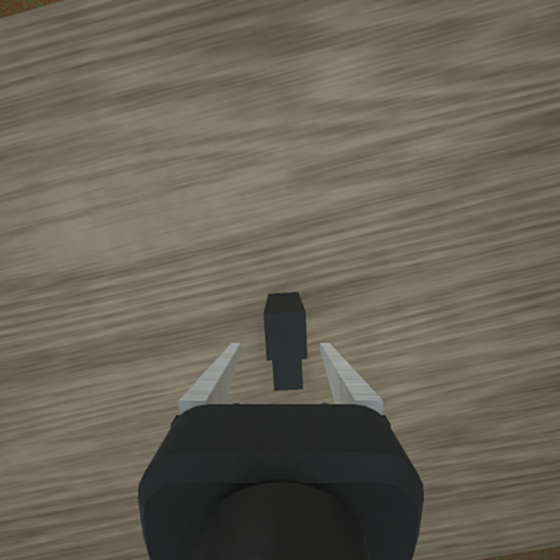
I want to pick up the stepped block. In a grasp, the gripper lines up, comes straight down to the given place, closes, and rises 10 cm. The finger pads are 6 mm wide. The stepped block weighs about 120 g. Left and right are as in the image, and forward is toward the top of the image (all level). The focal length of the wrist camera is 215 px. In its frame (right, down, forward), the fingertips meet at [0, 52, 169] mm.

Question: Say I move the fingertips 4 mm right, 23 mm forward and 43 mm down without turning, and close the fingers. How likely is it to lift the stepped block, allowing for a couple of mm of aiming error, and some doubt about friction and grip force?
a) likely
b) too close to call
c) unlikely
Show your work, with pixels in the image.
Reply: Open fingertips: [252, 303] and [316, 303]
Their height above the table: 40 mm
Way in: clear.
The fingers overlap it by 33 mm from their tips.
Width at the pads: 34 mm
Once gripped, the pads press on it head-on.
Weight: about 120 g
Center of mass: [285, 329], 31 mm horizontally from the middle of where it's gripped
The pads can hold that.
Answer: a

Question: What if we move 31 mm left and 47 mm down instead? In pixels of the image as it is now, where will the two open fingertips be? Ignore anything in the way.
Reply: [218, 323] and [280, 323]

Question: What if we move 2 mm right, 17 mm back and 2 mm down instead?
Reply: [244, 364] and [321, 364]

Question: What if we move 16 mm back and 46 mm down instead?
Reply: [249, 339] and [311, 339]

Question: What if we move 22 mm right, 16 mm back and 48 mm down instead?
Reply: [271, 338] and [332, 338]

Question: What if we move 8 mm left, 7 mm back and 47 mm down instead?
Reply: [241, 330] and [303, 330]

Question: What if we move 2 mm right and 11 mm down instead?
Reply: [246, 340] and [320, 339]

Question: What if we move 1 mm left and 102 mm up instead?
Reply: [181, 498] and [377, 497]
